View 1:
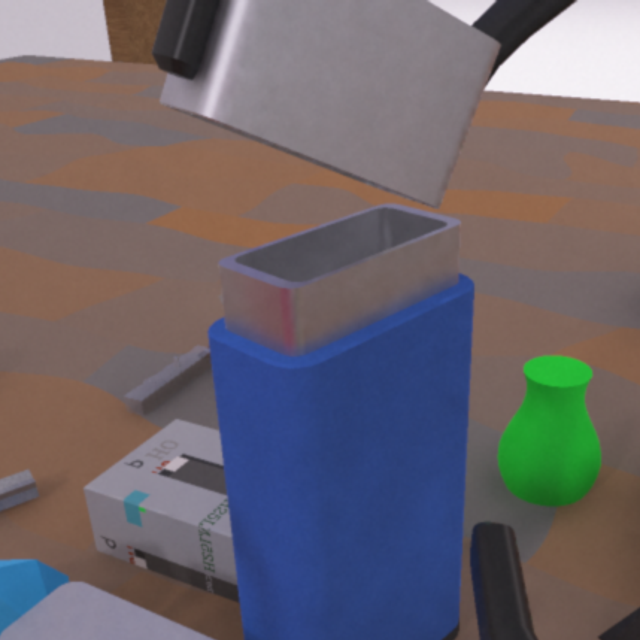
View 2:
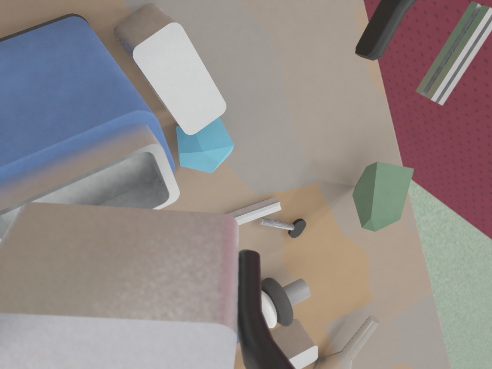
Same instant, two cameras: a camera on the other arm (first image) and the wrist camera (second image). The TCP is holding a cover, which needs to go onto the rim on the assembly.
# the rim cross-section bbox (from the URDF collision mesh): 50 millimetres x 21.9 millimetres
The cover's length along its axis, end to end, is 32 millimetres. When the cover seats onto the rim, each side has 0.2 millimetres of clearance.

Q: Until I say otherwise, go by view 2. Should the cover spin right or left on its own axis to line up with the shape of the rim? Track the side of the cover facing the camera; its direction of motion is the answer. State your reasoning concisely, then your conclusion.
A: Across its leading end, its midline runs from (26, 238) to (236, 249)
Matched to the rim, that would run from (36, 259) to (234, 228)
So it's rolled about 16° right
So: left

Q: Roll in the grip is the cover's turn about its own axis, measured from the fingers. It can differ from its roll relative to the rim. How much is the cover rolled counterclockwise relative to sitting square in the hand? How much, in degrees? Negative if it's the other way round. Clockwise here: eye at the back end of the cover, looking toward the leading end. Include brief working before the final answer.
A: Across its leading end, its midline runs from (26, 238) to (236, 249)
Square in the fingers, that would run from (28, 244) to (237, 244)
So it's rolled about 4° clockwise
So: -4

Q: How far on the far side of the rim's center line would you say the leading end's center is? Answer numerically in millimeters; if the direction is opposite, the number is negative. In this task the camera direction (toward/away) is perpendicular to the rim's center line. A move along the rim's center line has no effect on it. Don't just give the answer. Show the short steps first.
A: View 2: leading end at (132, 244), rim at (87, 209)
View 1: leading end at (305, 159), rim at (345, 240)
Let g be the gap along the axis, d the offset away from view 2's camera, and s the offset to the right in view 2
s ≈ 7.2 mm
In view 2 it looks 11.9 mm out along the axis: 0.61 g + 0.8 d - 0.03 s = 11.9
In view 1 it looks 15.1 mm out along the axis: 0.95 g + 0.25 d - 0.21 s = 15.1
Solving: g = 16.9 mm, d = 2.3 mm
So: 2.3
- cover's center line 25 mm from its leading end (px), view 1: (351, 23)
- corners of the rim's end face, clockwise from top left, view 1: (211, 262), (388, 201), (467, 221), (290, 291)
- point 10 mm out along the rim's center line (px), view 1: (344, 190)
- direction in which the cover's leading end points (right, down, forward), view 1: [-0.34, 0.92, 0.21]
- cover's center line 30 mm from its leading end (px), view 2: (104, 349)
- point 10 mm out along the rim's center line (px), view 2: (95, 232)
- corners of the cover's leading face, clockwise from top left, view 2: (15, 200), (240, 213), (233, 282), (35, 271)
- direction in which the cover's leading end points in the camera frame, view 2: [0.00, -0.61, 0.80]
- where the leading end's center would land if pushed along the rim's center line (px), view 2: (115, 206)
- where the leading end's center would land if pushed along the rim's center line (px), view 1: (310, 246)

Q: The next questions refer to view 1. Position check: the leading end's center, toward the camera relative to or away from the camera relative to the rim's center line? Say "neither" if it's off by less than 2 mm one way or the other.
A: toward
